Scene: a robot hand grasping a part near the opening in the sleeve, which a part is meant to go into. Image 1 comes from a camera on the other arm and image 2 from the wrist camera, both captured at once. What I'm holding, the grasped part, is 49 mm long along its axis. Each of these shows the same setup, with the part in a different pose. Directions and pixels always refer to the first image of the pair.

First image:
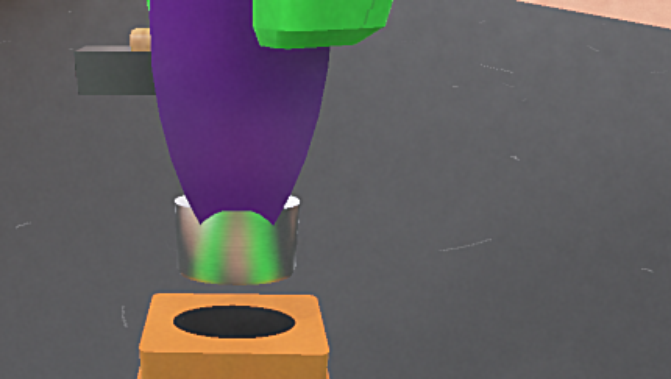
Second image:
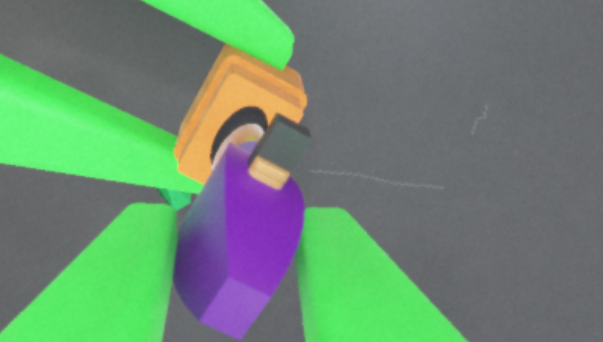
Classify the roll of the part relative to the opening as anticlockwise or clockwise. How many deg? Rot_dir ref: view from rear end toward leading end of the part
0°
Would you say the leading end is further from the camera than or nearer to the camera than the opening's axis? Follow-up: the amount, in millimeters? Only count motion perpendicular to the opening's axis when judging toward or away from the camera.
0 mm
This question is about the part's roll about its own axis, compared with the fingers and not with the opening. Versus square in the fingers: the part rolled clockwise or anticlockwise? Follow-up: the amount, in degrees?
Clockwise, 28°
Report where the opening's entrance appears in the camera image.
x=234, y=321
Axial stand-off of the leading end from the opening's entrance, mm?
7 mm

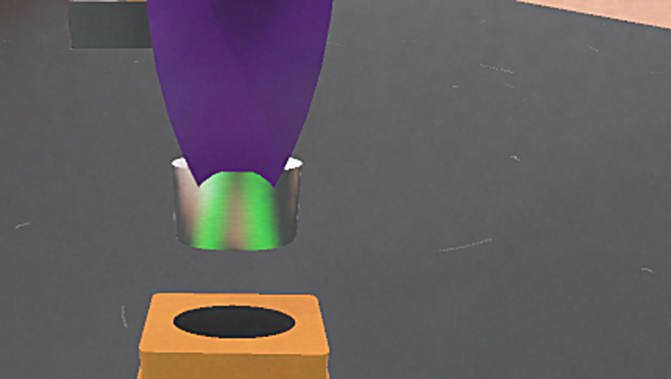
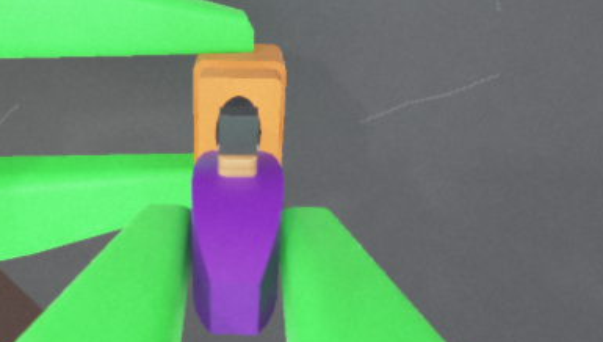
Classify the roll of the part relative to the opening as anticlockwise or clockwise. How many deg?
0°
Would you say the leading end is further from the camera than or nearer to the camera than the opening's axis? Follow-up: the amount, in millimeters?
0 mm
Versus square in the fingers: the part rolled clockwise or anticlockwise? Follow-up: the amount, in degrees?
0°
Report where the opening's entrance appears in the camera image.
x=234, y=321
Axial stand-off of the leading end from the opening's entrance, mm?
12 mm

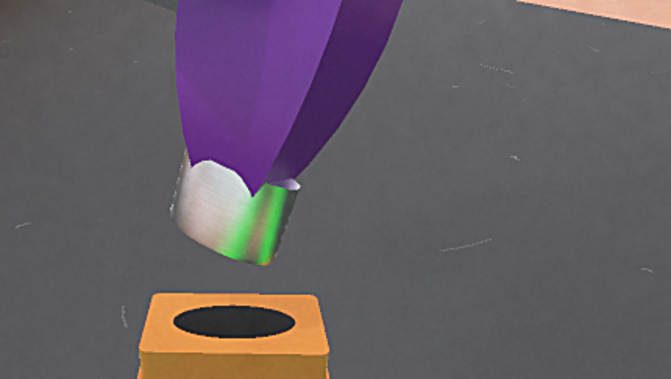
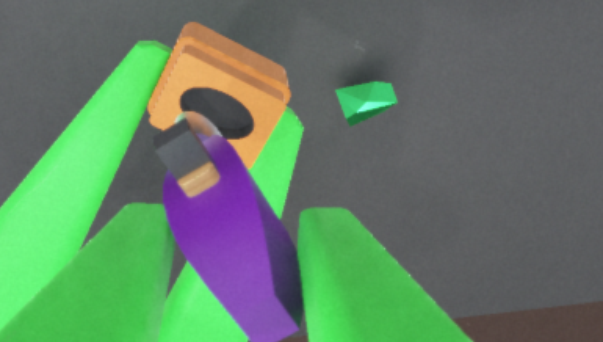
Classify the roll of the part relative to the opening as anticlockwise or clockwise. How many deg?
Clockwise, 34°
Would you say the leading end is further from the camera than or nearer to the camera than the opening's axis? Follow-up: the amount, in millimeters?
Nearer, 2 mm
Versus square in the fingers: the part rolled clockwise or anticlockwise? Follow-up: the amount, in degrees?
Anticlockwise, 29°
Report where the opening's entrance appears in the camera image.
x=234, y=321
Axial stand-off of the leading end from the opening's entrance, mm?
13 mm

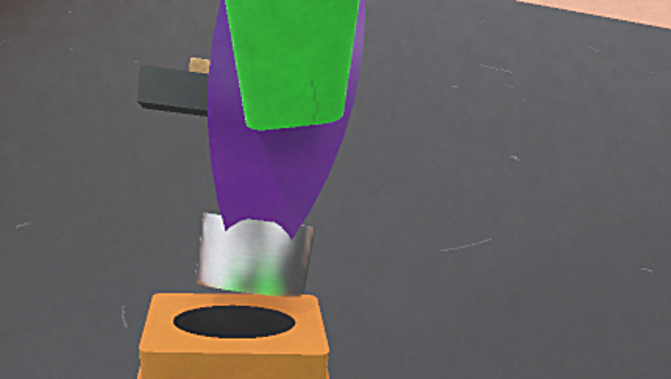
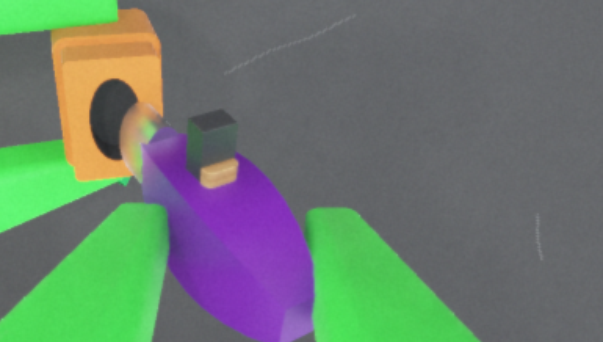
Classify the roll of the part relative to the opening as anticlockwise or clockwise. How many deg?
0°
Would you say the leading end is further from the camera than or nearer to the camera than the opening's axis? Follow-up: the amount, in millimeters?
Further, 4 mm
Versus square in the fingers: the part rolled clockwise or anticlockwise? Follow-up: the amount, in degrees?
Clockwise, 5°
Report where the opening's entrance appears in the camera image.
x=234, y=321
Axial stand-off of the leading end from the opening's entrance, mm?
3 mm

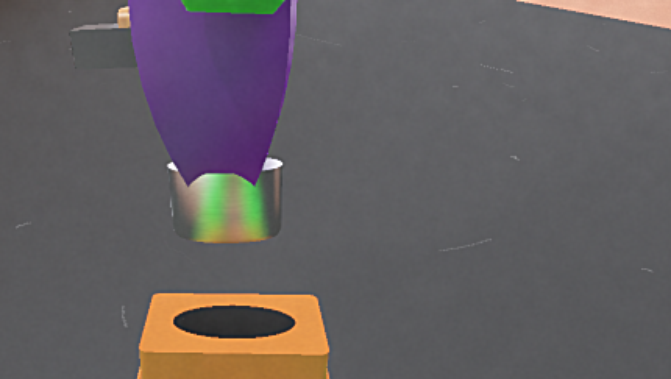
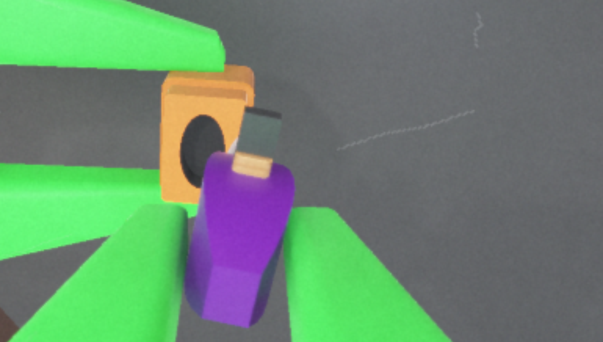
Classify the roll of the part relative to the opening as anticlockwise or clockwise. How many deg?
Clockwise, 7°
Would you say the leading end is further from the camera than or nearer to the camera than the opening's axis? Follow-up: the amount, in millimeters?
Further, 9 mm
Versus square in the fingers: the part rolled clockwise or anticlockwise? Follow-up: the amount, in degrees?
Clockwise, 10°
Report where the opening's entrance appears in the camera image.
x=234, y=321
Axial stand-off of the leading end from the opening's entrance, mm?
10 mm
